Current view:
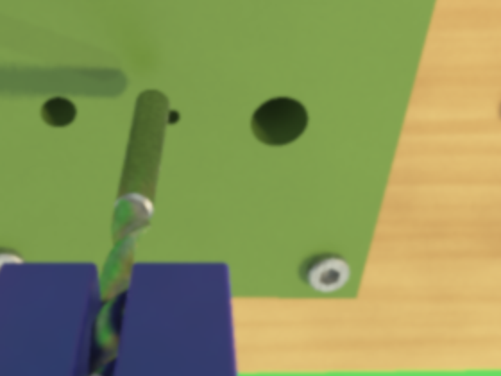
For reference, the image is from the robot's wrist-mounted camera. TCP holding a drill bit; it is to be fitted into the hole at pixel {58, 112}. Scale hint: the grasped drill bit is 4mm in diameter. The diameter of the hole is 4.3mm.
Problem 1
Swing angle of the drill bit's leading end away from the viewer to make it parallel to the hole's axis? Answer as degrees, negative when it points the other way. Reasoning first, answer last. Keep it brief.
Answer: Leading end at (153, 102)
30 mm back along its center line: (126, 250)
If it were straight, that would be at (186, 267)
The difference has a component of 21.0 px toward the viewer
At about 7.64 px/mm, that's 21.0 / 7.64 = 2.7 mm
Its tail end leans asin(2.7 / 30) = 5° that way, so its leading end points away from the viewer
=> -5

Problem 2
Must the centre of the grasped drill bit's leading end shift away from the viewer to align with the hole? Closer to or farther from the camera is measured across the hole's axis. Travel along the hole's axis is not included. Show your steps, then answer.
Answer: Leading end at (153, 102), hole at (58, 112)
Gap along the axis ≈ 4.4 mm
Pushed straight in, it lands at (148, 82)
Its miss has a component of 17.9 px toward the viewer
Scale that way ≈ 7.14 px/mm
Offset = 17.9 / 7.14 = 2.5 mm
=> Yes

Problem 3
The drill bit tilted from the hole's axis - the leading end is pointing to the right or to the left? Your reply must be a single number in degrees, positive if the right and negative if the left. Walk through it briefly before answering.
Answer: Leading end at (153, 102)
30 mm back along its center line: (126, 250)
If it were straight, that would be at (186, 267)
The difference has a component of 57.3 px to the left
At about 10.01 px/mm, that's 57.3 / 10.01 = 5.7 mm
Its tail end leans asin(5.7 / 30) = 11° that way, so its leading end points to the right
=> 11
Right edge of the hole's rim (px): (76, 109)
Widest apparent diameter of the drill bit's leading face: 28 px
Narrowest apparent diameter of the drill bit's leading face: 24 px
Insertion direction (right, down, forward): [-0.19, -0.68, 0.71]
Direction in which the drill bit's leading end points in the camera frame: [0.00, -0.62, 0.78]
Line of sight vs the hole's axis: 34 deg
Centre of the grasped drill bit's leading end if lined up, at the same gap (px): (60, 133)
